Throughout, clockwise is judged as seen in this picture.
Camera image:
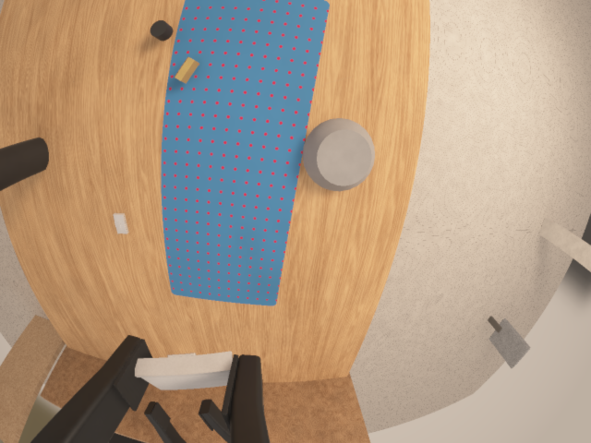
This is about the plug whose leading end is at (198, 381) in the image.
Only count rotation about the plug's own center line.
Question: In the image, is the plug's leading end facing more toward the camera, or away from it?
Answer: away
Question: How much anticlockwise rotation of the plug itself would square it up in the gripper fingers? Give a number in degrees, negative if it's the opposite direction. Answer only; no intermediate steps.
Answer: -15
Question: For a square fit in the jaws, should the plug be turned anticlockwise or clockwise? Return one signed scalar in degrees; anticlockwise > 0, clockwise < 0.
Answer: -15
